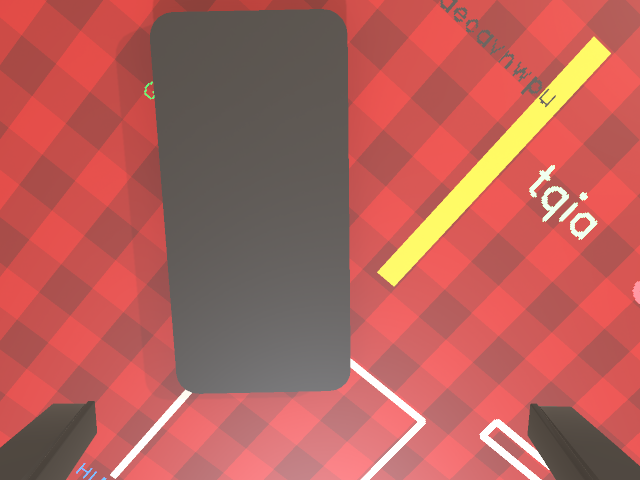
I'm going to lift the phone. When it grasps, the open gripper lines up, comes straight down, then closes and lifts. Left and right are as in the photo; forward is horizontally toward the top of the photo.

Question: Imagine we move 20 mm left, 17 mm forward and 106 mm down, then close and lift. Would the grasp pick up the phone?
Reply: No.

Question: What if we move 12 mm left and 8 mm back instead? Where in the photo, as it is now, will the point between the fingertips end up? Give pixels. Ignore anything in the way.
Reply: (246, 455)
